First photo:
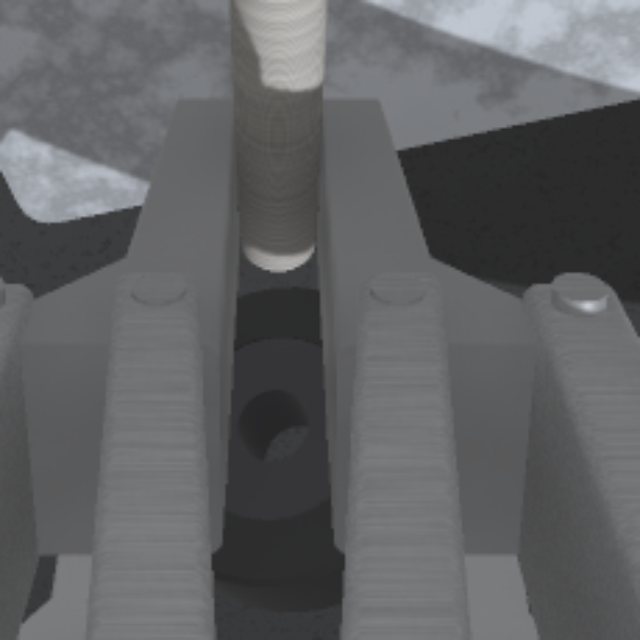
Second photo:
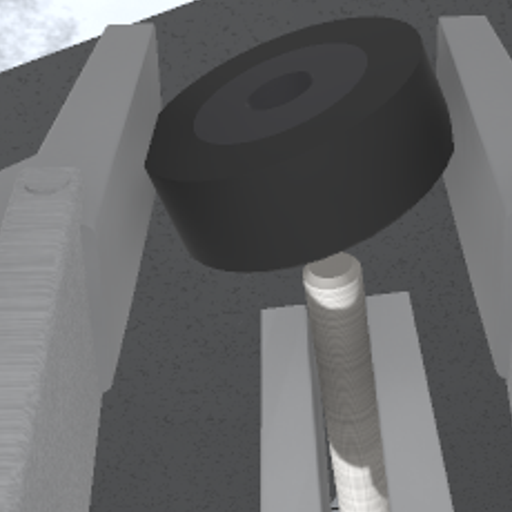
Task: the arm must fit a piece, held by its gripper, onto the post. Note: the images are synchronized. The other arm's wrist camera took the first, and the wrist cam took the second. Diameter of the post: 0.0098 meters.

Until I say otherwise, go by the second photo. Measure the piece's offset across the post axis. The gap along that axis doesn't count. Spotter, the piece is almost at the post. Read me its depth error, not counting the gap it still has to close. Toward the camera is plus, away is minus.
+14.1 mm
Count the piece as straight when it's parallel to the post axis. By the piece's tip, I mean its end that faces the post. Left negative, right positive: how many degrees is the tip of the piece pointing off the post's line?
14°
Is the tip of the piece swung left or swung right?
It's swung right.
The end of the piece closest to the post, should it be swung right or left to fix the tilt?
It should be swung left.
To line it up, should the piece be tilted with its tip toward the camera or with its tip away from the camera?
Tilt it 3° with its tip away from the camera.
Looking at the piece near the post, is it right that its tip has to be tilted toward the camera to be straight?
No
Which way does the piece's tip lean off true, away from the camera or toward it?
Toward
